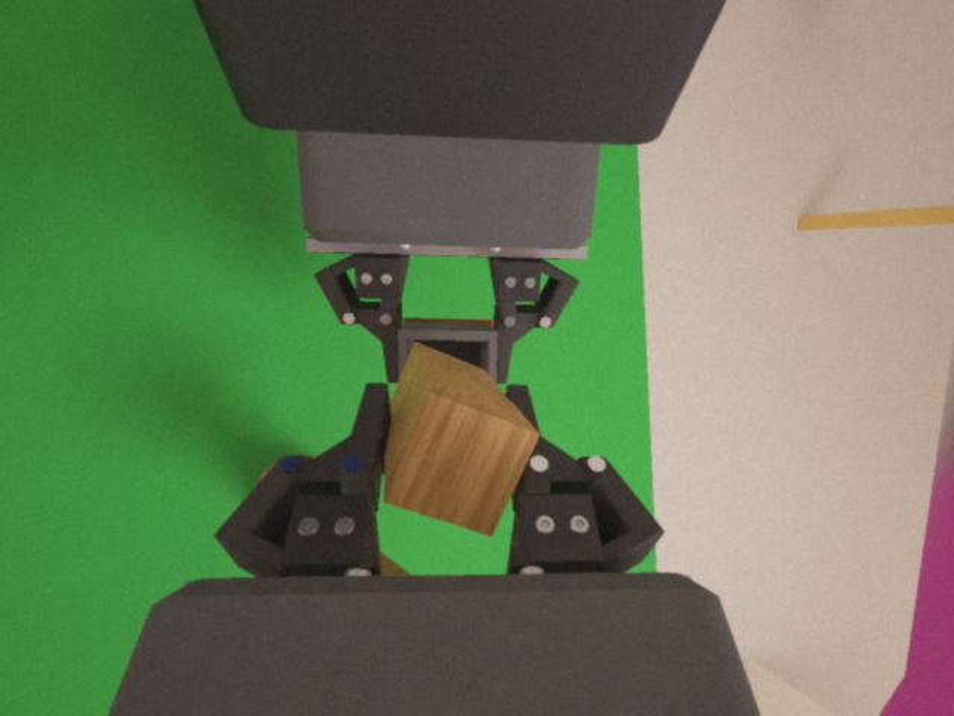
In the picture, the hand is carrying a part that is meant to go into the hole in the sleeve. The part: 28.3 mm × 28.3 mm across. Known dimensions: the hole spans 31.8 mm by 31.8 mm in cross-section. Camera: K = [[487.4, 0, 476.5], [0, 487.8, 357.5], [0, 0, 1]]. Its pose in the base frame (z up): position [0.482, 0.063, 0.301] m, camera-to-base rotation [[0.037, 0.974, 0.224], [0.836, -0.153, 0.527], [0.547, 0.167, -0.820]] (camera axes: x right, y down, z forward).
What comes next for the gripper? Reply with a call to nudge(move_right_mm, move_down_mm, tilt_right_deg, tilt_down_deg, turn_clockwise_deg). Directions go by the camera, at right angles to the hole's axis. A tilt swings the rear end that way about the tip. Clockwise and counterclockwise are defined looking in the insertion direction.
nudge(4.5, -1.0, -7, -2, -22)
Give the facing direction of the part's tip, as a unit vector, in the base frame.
[0.02, 0.39, -0.92]
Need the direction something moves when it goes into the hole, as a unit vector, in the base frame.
[0.06, 0.49, -0.87]
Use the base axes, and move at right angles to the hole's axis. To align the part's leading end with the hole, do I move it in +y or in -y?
+y
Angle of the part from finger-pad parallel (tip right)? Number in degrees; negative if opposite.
-7
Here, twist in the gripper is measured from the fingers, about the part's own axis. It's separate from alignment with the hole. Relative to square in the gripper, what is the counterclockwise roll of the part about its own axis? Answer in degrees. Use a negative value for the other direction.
-22
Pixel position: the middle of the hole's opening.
(447, 379)
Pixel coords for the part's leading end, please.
(435, 390)
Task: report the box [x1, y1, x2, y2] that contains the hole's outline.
[408, 339, 487, 417]
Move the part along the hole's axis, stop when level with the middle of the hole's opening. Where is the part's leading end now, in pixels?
(436, 381)
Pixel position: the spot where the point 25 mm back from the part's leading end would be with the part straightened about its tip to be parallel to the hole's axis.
(433, 407)
